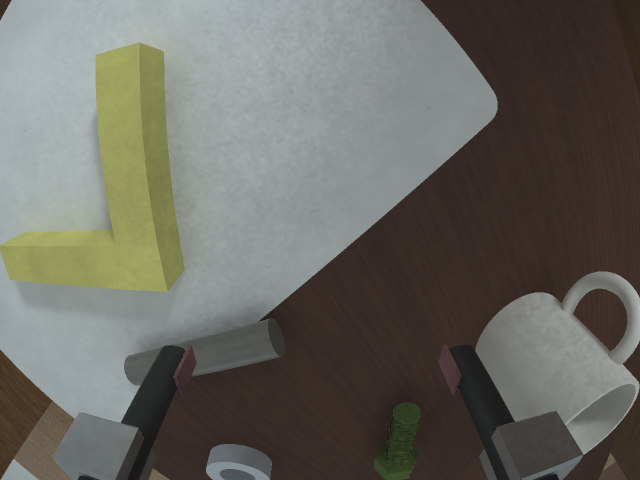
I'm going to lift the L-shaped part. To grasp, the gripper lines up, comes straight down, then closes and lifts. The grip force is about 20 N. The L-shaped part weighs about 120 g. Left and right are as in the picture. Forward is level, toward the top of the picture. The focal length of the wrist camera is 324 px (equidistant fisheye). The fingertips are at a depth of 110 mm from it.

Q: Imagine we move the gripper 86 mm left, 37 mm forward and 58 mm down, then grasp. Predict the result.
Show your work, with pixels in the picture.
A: Open fingertips: (84, 216) and (233, 212)
Their height above the table: 5 mm
Way in: clear.
The fingers overlap it by 19 mm from their tips.
Width at the pads: 24 mm
Once gripped, the pads press on it head-on.
Weight: about 120 g
Center of mass: (95, 217), 32 mm horizontally from the middle of where it's gripped
The pads can hold that.
Answer: It's held firmly, and lifts cleanly.

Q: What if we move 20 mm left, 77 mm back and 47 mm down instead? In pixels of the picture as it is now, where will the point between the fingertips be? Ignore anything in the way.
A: (285, 398)
